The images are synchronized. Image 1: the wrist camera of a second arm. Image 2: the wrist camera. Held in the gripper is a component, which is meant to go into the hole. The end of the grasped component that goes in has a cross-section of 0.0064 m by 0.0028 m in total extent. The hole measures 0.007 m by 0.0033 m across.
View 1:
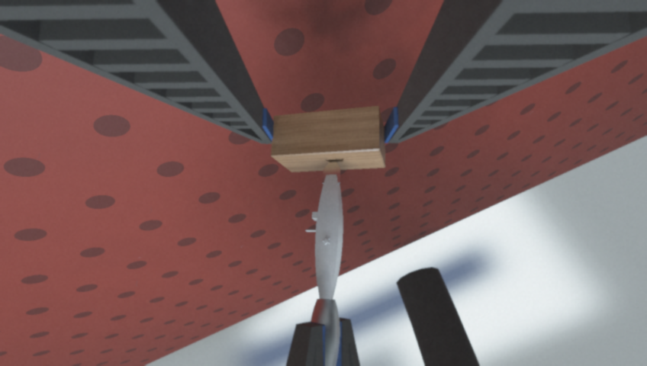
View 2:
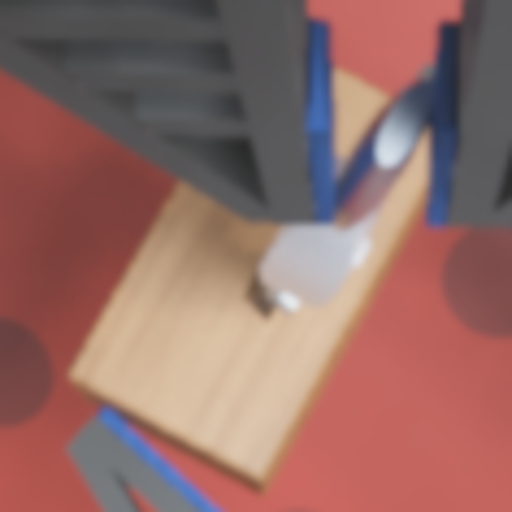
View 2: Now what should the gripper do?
Tilt the component's back end 6 degrees to the left and 3 degrees toward the top of the picture, pivoting on its tip. Move the component 1.6 mm to the left. Then push it straight in.
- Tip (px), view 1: (333, 162)
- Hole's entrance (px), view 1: (335, 160)
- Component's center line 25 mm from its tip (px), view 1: (329, 230)
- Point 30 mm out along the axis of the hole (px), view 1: (333, 243)
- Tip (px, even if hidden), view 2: (286, 284)
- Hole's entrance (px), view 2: (270, 283)
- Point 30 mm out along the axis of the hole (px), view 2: (268, 207)
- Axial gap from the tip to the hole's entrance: 1.4 mm
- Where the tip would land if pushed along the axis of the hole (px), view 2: (286, 287)
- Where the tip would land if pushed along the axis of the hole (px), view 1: (333, 159)
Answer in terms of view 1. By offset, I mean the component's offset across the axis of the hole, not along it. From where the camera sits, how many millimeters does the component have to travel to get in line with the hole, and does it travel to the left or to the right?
0.7 mm, to the right
